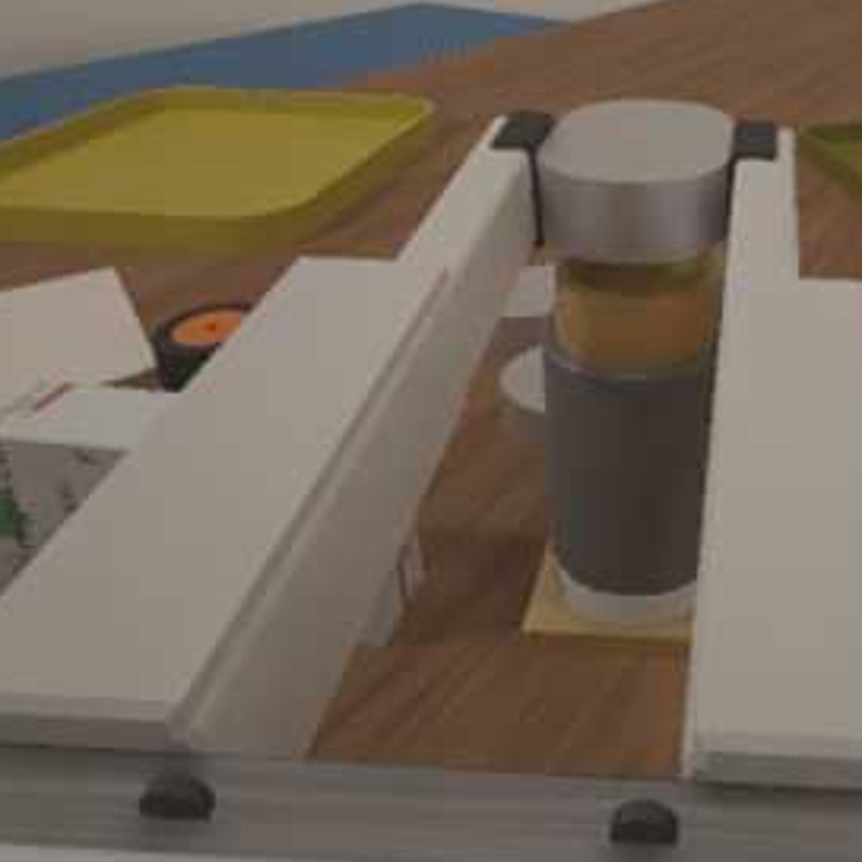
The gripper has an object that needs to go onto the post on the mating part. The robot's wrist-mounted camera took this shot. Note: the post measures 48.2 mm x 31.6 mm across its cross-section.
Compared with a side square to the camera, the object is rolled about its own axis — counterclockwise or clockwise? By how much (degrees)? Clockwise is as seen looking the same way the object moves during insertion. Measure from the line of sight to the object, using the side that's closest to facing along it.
Clockwise, 7.8°
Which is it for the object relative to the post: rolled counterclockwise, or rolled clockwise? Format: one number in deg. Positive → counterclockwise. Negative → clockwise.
0.0
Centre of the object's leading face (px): x=642, y=208
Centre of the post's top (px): x=642, y=246
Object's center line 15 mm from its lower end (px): x=642, y=138
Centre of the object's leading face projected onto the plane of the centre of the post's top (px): x=642, y=246
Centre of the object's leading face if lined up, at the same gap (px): x=642, y=209
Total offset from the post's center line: 0.1 mm
